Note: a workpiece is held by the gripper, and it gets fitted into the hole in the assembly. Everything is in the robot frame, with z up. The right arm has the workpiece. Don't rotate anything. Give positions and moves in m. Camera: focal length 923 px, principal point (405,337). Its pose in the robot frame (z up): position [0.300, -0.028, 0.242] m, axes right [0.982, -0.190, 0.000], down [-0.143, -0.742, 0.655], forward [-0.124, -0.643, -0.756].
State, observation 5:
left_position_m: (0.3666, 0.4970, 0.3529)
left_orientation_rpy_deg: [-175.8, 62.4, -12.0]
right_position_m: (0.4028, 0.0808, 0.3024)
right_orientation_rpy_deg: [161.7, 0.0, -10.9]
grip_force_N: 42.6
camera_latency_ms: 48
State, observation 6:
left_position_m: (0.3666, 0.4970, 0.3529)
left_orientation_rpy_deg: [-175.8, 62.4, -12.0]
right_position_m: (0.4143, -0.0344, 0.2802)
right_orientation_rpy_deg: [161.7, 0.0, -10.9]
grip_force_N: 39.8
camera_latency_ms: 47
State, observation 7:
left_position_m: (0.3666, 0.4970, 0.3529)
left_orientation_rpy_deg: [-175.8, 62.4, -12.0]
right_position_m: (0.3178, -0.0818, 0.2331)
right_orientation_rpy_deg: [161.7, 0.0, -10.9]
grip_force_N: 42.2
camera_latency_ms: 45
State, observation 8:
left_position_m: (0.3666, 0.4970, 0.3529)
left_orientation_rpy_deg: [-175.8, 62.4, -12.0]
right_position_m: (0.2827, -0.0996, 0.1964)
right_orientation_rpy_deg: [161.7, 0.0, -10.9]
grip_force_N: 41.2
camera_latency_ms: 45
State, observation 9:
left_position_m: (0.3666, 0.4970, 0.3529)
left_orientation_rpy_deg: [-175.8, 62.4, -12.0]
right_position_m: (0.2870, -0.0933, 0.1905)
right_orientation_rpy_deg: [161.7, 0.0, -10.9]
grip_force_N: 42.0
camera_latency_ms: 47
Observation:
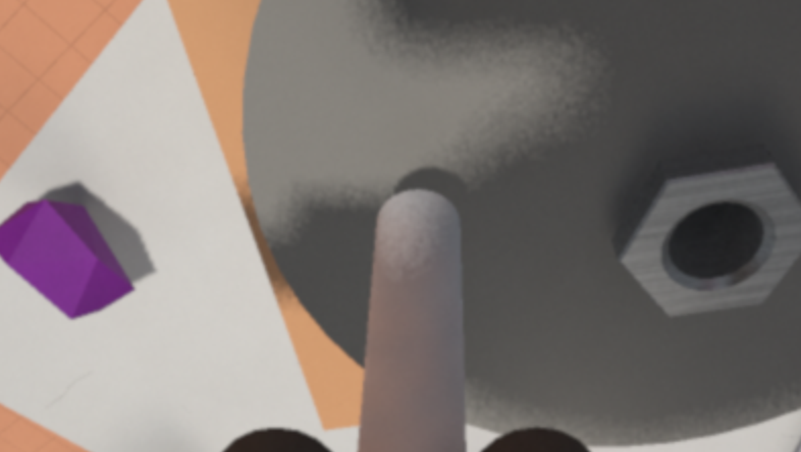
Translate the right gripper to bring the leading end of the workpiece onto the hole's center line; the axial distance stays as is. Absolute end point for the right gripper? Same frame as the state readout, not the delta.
(0.3255, -0.1087, 0.1905)
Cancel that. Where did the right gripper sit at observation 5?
(0.4028, 0.0808, 0.3024)
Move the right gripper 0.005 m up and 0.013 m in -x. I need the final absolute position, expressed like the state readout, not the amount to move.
(0.2740, -0.0933, 0.1955)
